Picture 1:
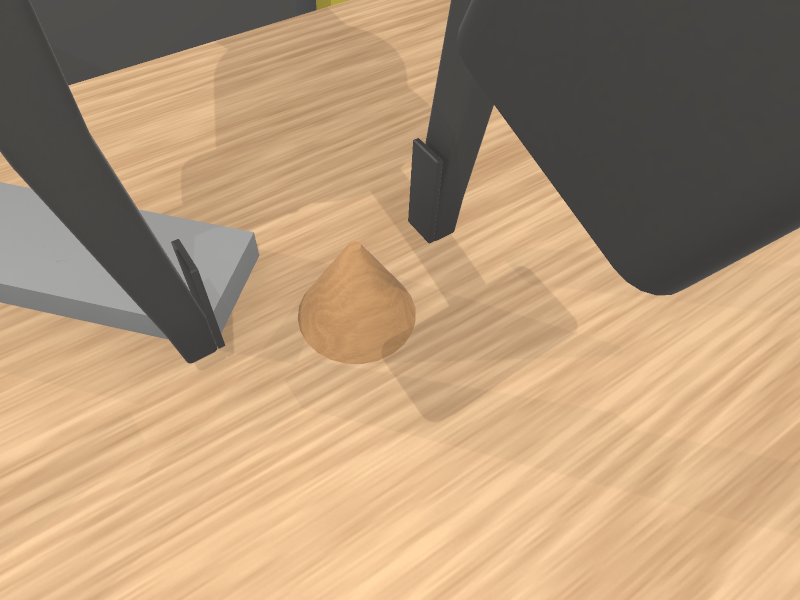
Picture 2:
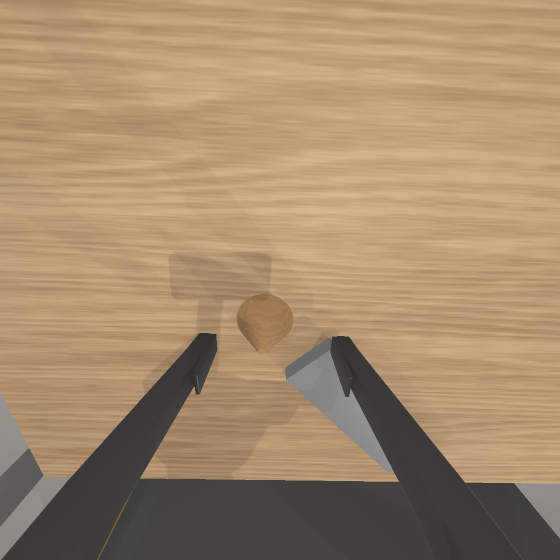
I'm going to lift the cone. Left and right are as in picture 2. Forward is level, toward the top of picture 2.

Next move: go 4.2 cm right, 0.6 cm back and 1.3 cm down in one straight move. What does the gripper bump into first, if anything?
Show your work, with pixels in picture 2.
Path of the gripper's tip: (274, 342) to (331, 338)
Height above the table: 1.5 cm to 0.2 cm
After 1.8 cm, a finger hits the cone at (243, 332).
Answer: The cone
